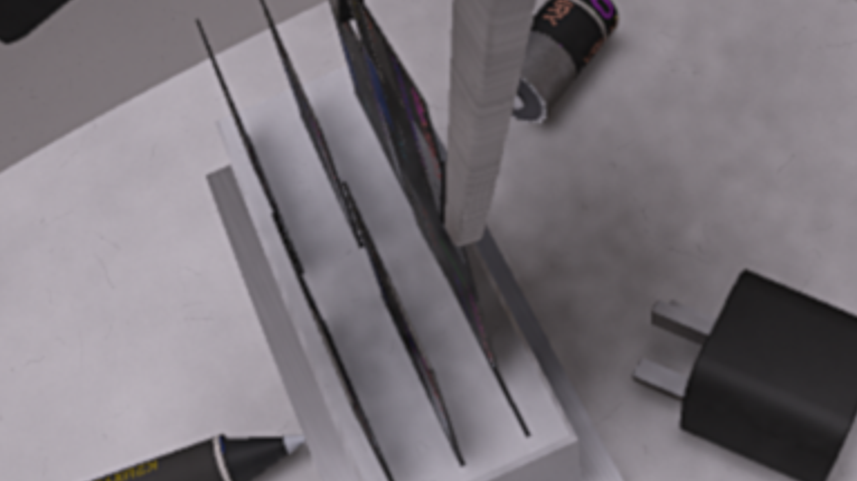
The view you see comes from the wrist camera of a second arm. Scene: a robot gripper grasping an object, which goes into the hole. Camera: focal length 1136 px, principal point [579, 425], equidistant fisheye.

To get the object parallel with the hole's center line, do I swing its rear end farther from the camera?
no
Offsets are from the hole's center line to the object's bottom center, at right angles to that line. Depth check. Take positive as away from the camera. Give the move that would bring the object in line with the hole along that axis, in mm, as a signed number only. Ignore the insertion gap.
-14.1
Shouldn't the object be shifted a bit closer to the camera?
Yes
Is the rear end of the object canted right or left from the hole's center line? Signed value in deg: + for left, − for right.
2
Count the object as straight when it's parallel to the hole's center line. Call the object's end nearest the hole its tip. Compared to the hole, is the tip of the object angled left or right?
Right.
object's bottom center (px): [455, 292]
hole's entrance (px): [484, 348]
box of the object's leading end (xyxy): [418, 228, 495, 364]
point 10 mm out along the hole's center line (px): [480, 330]
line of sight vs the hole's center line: 28 degrees
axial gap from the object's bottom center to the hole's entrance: 6.8 mm
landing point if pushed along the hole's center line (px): [458, 305]
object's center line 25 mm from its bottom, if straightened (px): [442, 239]
